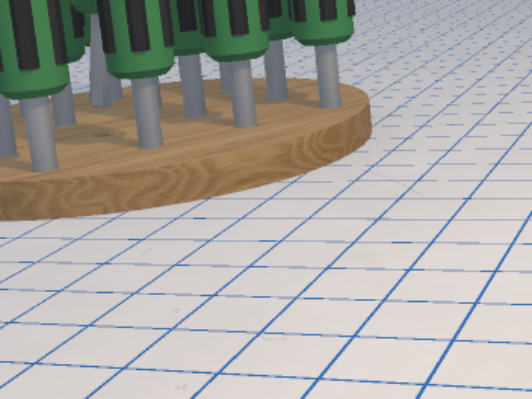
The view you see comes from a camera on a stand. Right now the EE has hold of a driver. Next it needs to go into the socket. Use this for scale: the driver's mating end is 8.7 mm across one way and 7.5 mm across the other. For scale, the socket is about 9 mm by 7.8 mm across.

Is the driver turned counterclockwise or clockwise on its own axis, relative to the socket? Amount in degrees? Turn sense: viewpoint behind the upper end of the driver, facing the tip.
Unclear from this view: somewhere between 6 degrees counterclockwise and 37 degrees counterclockwise. A closer look or another angle would help.

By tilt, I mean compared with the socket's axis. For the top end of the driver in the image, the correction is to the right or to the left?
left

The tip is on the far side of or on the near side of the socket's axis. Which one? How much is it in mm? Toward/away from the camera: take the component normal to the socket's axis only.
Can't tell exactly from this view: probably between 12 mm to the near side and 3 mm to the far side. A closer look or another angle would help.

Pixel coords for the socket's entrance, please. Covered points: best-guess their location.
[105, 134]

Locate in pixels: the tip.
[100, 105]

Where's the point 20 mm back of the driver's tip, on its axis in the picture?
[101, 54]

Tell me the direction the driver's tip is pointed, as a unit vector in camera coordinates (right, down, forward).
[-0.07, 0.98, 0.19]

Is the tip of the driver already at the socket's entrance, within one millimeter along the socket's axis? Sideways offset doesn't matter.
No

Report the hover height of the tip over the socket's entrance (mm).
11 mm

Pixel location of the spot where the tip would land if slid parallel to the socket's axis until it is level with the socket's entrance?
[103, 134]

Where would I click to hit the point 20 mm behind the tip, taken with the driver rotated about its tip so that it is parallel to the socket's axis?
[93, 55]
